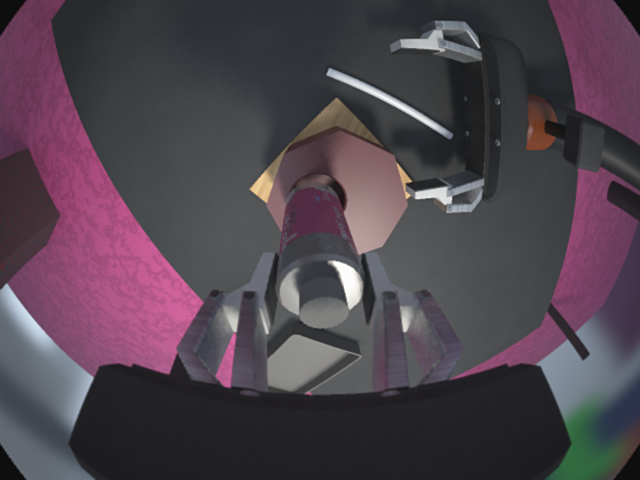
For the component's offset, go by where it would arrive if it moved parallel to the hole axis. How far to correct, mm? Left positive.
-3.9 mm

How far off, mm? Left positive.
3.9 mm

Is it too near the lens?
No

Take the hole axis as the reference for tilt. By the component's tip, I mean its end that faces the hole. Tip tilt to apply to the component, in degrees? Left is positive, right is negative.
-4°

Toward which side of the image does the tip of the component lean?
Left

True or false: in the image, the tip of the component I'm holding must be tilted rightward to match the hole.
True
